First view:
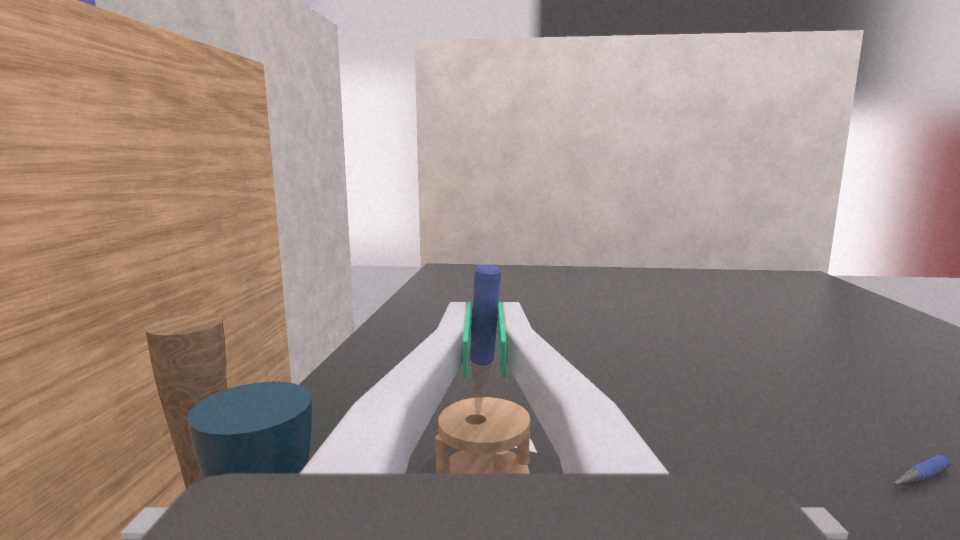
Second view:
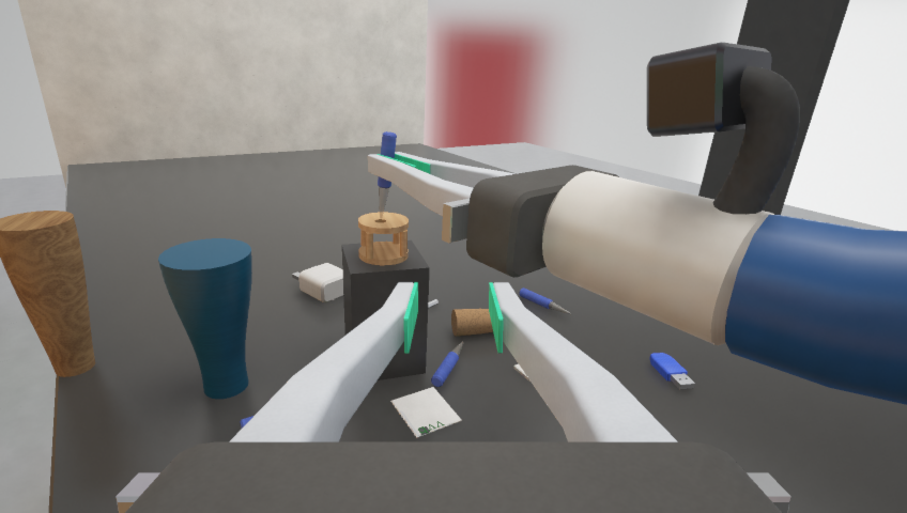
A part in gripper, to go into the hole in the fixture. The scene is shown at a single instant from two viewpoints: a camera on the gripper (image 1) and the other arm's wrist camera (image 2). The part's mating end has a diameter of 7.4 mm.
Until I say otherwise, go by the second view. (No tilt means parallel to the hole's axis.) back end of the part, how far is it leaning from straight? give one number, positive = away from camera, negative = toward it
-2°
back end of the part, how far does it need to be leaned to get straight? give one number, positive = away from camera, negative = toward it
+2°
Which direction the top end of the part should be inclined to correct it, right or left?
It should be inclined to the left.
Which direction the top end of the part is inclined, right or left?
It is inclined to the right.
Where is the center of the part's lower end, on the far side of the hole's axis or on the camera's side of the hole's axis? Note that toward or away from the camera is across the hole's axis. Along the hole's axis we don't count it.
far side
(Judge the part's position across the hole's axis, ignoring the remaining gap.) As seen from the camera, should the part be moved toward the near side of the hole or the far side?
near
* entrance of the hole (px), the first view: [475, 419]
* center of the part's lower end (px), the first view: [477, 414]
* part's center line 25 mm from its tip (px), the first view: [481, 353]
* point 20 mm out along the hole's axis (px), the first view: [475, 369]
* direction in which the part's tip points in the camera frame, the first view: [-0.07, 0.95, 0.30]
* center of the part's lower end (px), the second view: [380, 218]
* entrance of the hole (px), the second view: [380, 221]
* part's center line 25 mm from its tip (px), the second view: [384, 182]
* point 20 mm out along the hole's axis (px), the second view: [380, 192]
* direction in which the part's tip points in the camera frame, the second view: [-0.16, 0.91, 0.39]
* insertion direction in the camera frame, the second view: [-0.05, 0.92, 0.38]
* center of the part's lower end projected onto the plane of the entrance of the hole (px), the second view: [380, 220]
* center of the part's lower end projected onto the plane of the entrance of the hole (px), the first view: [477, 418]
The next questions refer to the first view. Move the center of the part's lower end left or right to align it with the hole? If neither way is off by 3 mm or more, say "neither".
neither
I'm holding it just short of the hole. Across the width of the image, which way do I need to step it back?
To the left.
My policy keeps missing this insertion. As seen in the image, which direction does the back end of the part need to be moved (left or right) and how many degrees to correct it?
Left, 4 degrees
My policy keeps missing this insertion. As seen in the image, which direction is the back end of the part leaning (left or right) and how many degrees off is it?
Right, 4 degrees
